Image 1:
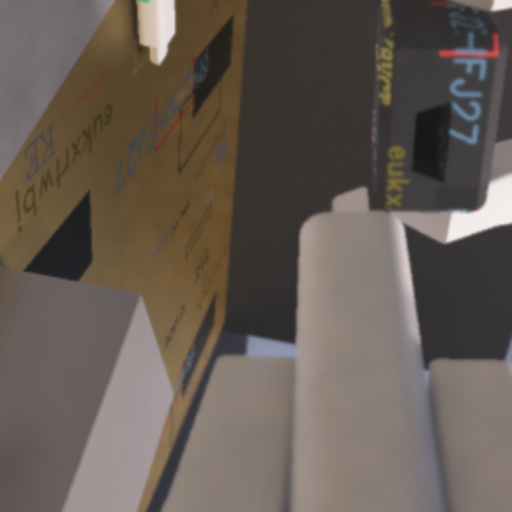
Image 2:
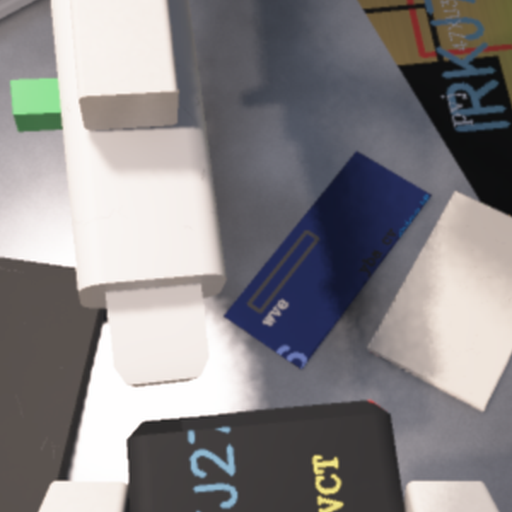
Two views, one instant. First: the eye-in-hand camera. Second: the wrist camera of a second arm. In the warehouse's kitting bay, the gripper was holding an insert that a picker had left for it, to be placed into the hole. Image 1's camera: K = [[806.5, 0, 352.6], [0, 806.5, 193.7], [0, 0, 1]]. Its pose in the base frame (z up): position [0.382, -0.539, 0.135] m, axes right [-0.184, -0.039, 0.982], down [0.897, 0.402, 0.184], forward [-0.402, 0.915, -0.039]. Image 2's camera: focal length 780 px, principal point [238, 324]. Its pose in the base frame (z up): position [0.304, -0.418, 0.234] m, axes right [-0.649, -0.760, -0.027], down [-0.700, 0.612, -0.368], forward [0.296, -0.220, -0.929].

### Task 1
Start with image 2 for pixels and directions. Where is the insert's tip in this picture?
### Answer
[163, 383]
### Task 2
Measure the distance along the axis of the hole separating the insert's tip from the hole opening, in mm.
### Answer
7.6
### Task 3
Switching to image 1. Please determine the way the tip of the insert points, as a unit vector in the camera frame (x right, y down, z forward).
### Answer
[-0.03, -0.56, 0.83]
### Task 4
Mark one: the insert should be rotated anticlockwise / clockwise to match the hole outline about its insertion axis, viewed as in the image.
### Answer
clockwise
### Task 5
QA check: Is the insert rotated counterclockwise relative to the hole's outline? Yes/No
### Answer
Yes
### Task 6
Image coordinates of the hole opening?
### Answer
[431, 143]
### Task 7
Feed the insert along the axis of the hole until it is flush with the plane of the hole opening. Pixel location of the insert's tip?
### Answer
[350, 190]
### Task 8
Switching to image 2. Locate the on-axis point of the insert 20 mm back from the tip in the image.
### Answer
[147, 247]
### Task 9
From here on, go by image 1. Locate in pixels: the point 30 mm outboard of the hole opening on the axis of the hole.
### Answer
[453, 261]
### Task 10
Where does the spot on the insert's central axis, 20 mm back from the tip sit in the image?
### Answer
[355, 307]
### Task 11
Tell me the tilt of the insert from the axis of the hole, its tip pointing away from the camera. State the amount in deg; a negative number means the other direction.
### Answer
-2.2
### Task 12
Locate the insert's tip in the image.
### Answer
[350, 217]
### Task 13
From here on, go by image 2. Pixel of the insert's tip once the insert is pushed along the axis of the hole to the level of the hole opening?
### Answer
[167, 437]
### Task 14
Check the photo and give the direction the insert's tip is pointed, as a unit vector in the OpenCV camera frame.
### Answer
[0.13, 0.97, -0.21]
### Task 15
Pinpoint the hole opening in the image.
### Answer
[238, 420]
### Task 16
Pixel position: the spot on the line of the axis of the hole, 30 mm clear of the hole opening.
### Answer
[215, 195]
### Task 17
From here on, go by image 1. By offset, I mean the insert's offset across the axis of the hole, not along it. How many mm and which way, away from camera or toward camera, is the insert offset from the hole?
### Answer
7.1 mm away from the camera.
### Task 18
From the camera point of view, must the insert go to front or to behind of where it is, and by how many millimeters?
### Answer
To front, 7.1 mm
